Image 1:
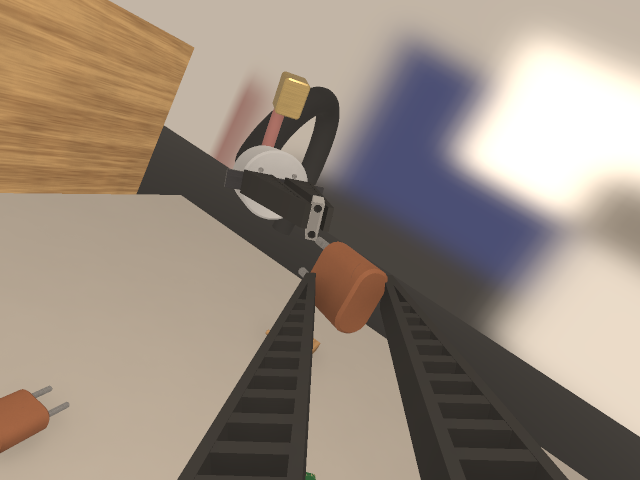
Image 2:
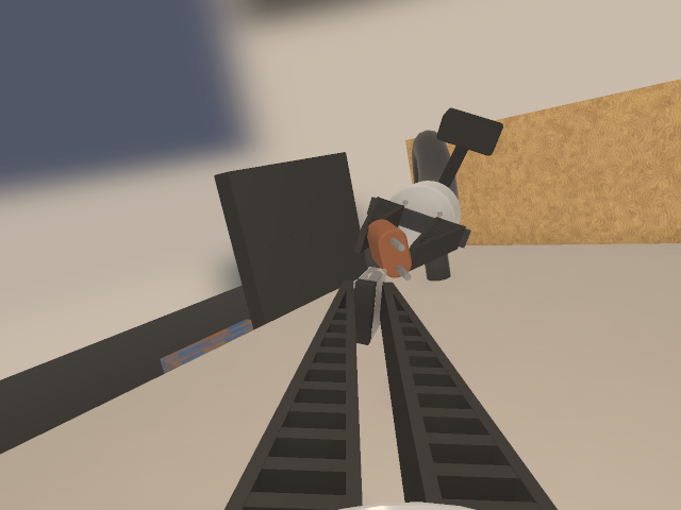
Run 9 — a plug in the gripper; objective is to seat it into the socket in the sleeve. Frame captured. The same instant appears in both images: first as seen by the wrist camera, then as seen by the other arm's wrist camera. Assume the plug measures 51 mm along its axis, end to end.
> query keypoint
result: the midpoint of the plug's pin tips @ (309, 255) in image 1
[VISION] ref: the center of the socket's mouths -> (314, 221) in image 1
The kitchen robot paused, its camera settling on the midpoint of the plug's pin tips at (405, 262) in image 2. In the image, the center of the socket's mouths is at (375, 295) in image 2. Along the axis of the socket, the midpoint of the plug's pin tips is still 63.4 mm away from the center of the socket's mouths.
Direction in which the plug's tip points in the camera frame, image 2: [0.19, 0.30, -0.93]
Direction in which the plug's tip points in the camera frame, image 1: [-0.49, -0.41, 0.77]
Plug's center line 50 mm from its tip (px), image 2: (382, 242)

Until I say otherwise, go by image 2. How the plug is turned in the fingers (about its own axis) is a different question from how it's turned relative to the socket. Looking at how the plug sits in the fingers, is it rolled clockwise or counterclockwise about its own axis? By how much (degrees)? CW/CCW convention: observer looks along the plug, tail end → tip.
Clockwise, 31.9 deg

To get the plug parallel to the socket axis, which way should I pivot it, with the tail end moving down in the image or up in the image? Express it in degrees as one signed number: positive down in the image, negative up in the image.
2.7

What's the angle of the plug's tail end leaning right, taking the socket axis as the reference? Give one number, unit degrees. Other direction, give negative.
-28.3

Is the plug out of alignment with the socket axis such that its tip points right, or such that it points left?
Right

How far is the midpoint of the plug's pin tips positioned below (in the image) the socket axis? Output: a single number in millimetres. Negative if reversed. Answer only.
0.0
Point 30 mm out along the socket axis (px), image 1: (315, 236)

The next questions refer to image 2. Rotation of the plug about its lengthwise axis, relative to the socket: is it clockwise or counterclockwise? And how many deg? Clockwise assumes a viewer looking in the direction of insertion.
Clockwise, 18.5 deg
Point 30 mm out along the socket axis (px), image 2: (388, 277)

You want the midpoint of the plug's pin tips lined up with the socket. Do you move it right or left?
Left

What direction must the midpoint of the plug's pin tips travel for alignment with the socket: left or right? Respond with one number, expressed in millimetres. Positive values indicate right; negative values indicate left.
-3.5
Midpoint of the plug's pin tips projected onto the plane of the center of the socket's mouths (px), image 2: (382, 296)
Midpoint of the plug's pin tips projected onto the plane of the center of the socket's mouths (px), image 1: (309, 220)

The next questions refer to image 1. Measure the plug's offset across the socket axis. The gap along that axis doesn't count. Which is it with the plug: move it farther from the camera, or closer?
Move it farther from the camera, 1.1 mm.
